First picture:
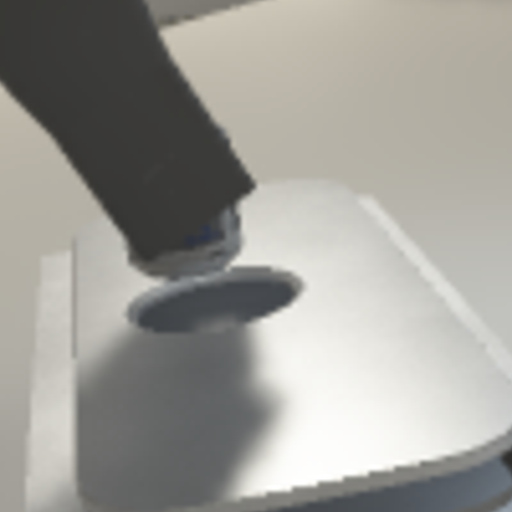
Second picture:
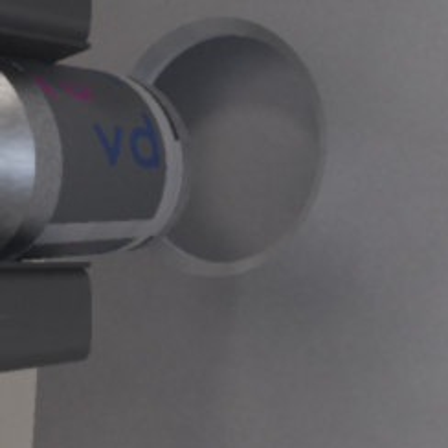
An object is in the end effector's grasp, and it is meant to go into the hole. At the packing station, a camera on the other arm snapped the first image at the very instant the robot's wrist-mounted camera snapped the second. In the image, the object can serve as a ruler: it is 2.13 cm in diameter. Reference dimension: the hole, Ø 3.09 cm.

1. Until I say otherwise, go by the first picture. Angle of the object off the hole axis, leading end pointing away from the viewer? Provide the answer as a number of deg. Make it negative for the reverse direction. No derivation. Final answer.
5

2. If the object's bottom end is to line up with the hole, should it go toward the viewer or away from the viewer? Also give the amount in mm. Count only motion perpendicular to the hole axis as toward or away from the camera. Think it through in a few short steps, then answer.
The first picture: leading end at (187, 261), hole at (214, 297)
The second picture: leading end at (131, 164), hole at (213, 146)
Let g be the gap along the axis, d the offset away from the first picture's camera, and s the offset to the right in the first picture
s ≈ -3.9 mm
In the first picture it looks 7.6 mm out along the axis: 0.94 g + 0.33 d = 7.6
In the second picture it looks 4.0 mm across the axis (down is positive): -1.0 d - 0.07 s = 4.0
Solving: g = 9.4 mm, d = -3.7 mm
Answer: Away, 3.7 mm
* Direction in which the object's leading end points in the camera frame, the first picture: [0.10, 0.85, 0.52]
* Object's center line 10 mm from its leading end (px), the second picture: (62, 161)
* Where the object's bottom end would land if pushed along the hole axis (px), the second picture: (185, 172)
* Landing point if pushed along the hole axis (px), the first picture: (195, 307)
